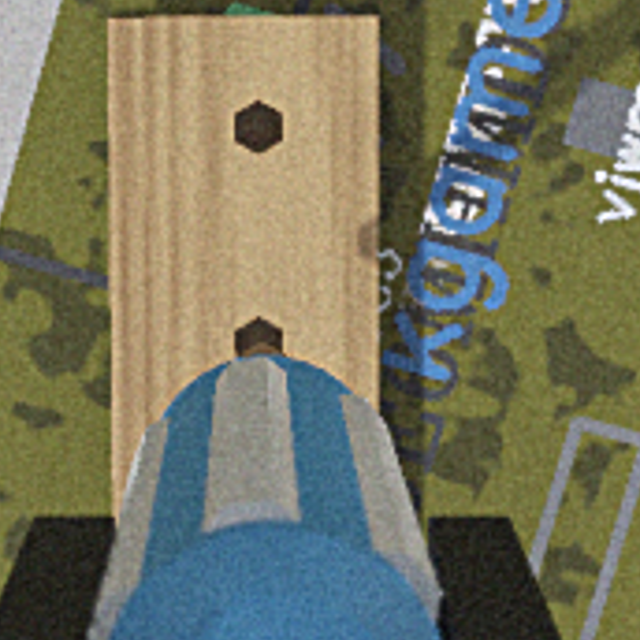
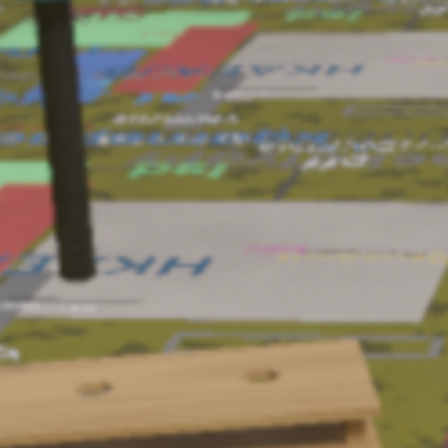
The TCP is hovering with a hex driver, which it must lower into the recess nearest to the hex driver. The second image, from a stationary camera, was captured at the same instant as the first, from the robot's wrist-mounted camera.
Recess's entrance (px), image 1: (259, 343)
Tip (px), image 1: (262, 366)
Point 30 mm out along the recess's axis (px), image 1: (271, 393)
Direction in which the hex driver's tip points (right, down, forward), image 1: [-0.01, -0.08, 1.00]
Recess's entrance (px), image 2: (93, 388)
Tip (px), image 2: (78, 278)
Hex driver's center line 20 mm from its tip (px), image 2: (66, 155)
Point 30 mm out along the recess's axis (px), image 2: (76, 208)
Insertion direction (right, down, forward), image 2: [0.06, 0.90, 0.42]
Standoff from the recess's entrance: 18.7 mm
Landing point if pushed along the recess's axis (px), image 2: (88, 390)
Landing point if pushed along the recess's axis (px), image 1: (255, 337)

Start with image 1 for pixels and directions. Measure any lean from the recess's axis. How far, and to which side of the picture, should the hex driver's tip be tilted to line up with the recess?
2° to the left

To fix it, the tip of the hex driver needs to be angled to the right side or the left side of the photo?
It needs to be angled to the left side.
